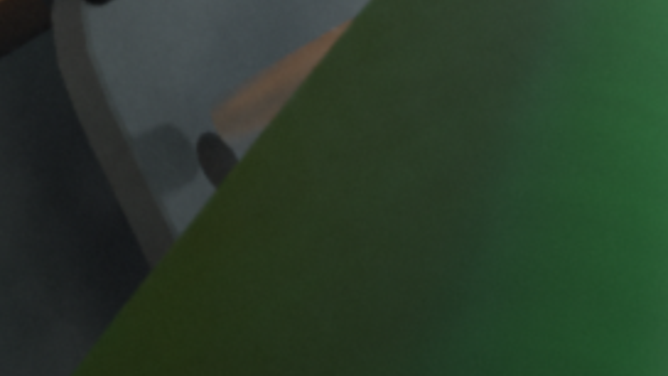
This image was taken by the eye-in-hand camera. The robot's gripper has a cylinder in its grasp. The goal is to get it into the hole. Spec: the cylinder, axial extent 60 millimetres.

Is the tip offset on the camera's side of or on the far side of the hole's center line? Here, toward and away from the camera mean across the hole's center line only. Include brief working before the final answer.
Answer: Tip at x=231, y=123, hole at x=220, y=163
Gap along the axis ≈ 4.7 mm
Pushed straight in, it lands at x=192, y=144
Its miss has a component of 14.7 px towards the camera
Scale that way ≈ 5.43 px/mm
Offset = 14.7 / 5.43 = 2.7 mm
Answer: Camera's side
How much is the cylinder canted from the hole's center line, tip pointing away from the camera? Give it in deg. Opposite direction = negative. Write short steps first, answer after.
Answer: Tip at x=231, y=123
10 mm back along its center line: x=314, y=76
If it were straight, that would be at x=314, y=76
The difference has a component of 0.0 px away from the camera
At about 4.73 px/mm, that's 0.0 / 4.73 = 0.0 mm
Its back end leans asin(0.0 / 10) = 0° that way
Answer: 0
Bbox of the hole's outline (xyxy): [196, 131, 242, 195]
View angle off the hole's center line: 60°
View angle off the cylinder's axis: 61°
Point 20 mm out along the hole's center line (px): x=385, y=71
